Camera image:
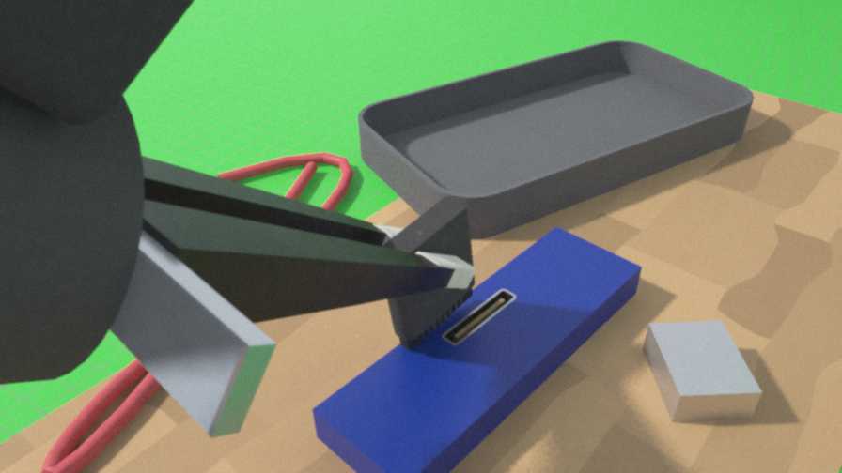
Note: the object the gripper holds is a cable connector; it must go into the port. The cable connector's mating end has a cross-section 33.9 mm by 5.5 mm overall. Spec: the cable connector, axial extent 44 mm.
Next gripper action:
Tilt the cable connector's rear end 5 degrees to the right and 6 degrees further from the camera, pivoting on its bottom. Shift the cable connector 15.5 mm to the right and 5.0 mm further from the camera. Then slide it straight in.
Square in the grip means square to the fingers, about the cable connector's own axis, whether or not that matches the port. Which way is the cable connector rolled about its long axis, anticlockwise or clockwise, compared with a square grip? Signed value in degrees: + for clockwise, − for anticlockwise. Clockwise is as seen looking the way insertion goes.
0
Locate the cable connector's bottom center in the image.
(437, 318)
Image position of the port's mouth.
(480, 315)
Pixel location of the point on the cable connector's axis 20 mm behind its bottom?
(431, 280)
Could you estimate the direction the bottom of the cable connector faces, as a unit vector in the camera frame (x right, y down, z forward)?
[0.11, 0.73, 0.67]
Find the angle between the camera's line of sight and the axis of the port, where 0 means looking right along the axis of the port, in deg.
47
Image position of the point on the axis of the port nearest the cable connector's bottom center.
(480, 310)
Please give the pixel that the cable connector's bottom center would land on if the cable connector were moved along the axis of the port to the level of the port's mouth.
(437, 324)
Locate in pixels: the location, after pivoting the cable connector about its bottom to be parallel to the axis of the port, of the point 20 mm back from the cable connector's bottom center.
(437, 276)
